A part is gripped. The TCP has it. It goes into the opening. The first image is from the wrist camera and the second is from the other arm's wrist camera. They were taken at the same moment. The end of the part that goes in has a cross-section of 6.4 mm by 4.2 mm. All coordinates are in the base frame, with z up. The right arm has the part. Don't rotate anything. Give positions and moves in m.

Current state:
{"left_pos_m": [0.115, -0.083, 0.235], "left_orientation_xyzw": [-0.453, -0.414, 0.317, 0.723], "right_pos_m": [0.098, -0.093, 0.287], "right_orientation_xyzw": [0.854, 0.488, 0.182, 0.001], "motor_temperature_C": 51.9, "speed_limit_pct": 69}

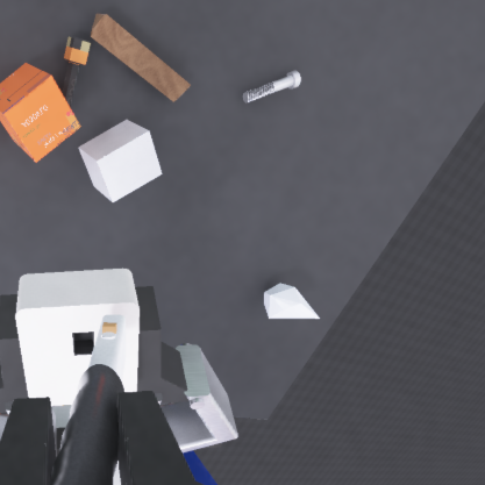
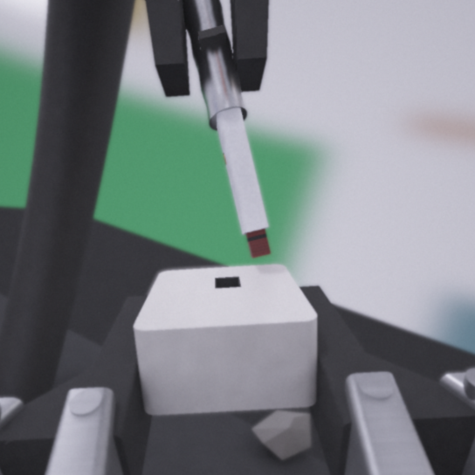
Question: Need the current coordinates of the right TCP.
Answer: [0.098, -0.093, 0.287]

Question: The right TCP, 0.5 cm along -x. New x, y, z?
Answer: [0.093, -0.093, 0.287]

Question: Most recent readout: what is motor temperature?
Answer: 51.9 C
